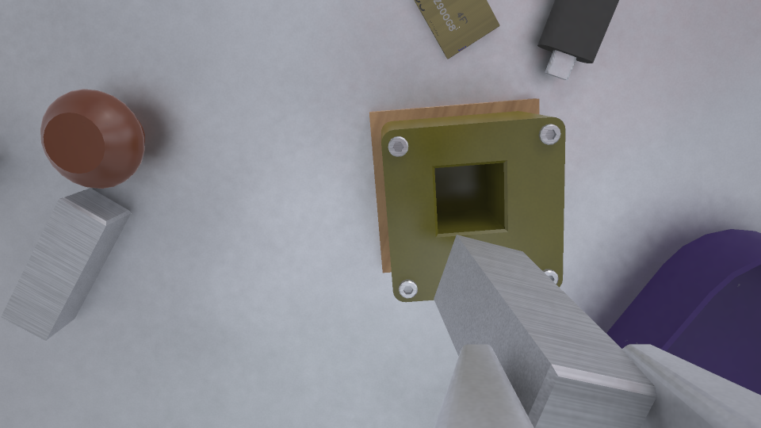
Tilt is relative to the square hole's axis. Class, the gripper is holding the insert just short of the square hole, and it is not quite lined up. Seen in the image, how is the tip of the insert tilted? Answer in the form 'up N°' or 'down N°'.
up 2°
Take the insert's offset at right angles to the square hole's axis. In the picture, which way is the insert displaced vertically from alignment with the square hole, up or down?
Down
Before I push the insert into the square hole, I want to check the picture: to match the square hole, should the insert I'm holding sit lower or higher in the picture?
higher
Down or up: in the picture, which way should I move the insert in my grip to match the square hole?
up
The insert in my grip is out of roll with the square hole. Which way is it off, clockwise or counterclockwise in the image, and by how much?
Clockwise, by 21°.
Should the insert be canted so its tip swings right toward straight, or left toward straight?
Right
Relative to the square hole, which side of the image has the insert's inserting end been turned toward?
Left
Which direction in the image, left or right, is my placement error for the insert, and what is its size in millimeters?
Left, 2.9 mm
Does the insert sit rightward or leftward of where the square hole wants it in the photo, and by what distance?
Leftward, 2.9 mm
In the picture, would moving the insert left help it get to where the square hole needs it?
No
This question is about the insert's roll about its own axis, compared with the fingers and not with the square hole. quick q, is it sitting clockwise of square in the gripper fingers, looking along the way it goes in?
yes
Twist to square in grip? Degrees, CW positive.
-17°
